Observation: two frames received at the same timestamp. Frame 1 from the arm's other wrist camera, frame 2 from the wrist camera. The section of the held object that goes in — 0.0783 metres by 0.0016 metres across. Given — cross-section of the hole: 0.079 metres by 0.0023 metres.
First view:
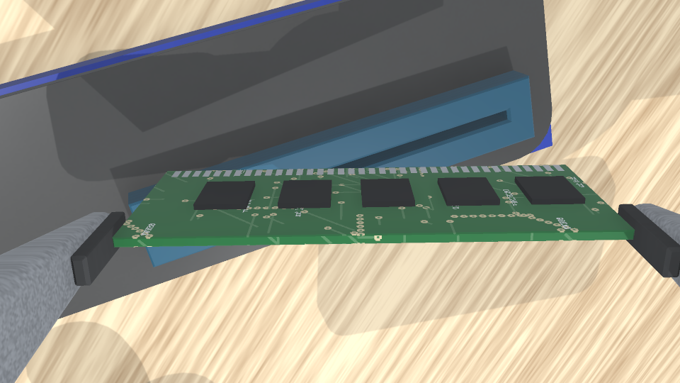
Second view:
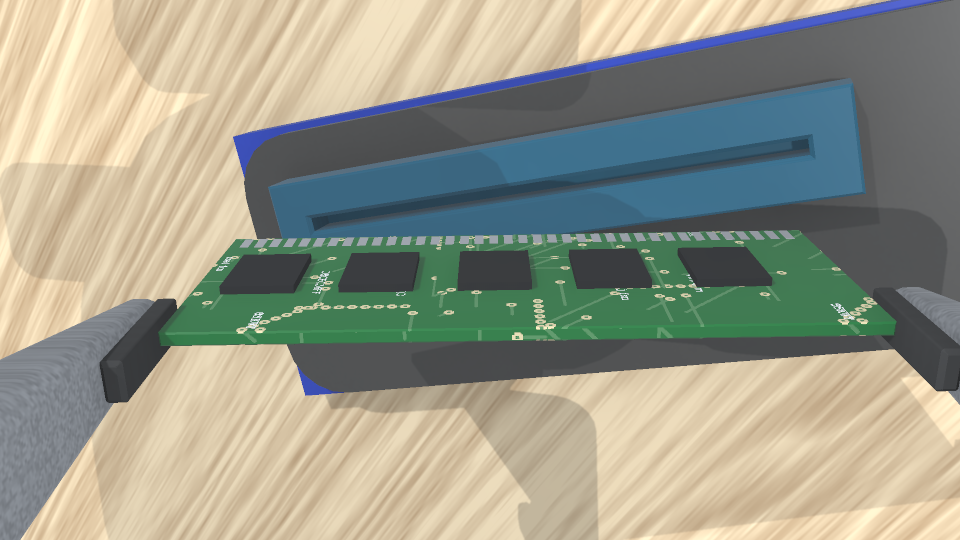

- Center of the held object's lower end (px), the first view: (365, 171)
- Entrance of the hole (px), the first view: (349, 168)
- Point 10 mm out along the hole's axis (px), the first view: (364, 184)
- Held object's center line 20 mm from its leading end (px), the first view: (369, 208)
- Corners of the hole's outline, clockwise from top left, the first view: (175, 220), (503, 112), (504, 121), (178, 230)
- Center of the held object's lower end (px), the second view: (516, 239)
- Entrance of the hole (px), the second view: (534, 190)
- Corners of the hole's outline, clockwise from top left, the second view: (315, 218), (799, 140), (801, 157), (318, 231)
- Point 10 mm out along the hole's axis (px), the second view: (516, 205)
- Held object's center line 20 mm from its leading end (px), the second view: (521, 291)
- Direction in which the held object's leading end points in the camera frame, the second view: [0.01, -0.34, 0.94]
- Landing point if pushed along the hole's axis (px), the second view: (540, 216)
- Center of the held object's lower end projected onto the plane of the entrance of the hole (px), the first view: (344, 151)
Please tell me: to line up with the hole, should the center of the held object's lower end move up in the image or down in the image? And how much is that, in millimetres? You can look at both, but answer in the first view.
4.0 mm down
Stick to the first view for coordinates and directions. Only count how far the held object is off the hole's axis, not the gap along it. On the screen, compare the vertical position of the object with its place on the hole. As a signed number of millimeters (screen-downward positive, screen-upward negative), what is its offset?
-4.0 mm
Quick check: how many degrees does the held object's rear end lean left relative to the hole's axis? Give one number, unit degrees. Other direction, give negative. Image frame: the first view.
18
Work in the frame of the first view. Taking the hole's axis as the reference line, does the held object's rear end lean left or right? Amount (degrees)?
18 degrees left
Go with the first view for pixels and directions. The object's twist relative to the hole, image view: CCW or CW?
CW
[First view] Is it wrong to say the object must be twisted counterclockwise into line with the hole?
No
